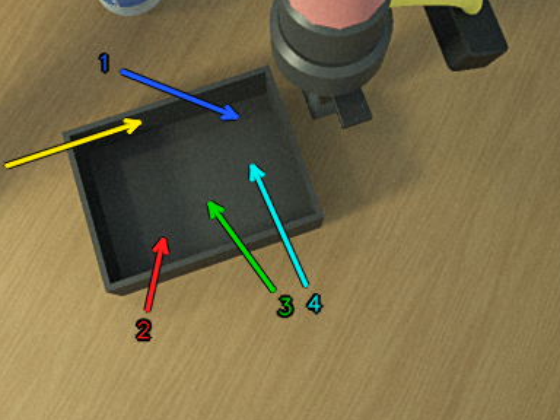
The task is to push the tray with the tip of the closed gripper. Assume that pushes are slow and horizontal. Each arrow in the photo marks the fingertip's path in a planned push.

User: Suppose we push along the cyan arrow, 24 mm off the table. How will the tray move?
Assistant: It slides, and turns counterclockwise by about 30° (seen from above).
